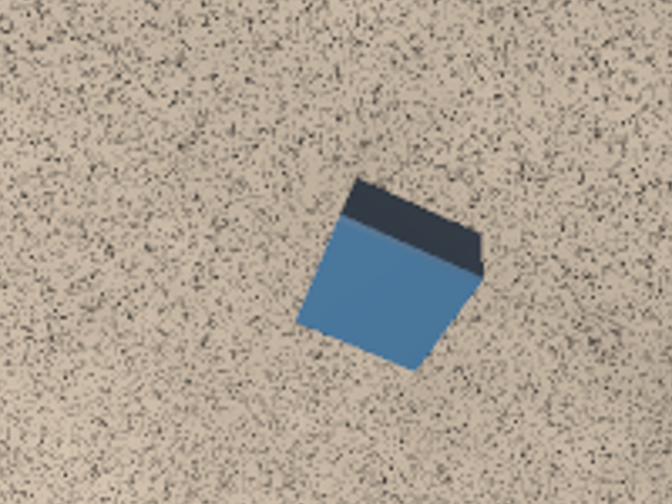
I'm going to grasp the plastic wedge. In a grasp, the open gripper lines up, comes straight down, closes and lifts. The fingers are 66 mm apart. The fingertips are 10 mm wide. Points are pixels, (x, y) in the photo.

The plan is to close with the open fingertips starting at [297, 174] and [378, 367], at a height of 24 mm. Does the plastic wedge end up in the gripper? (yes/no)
no
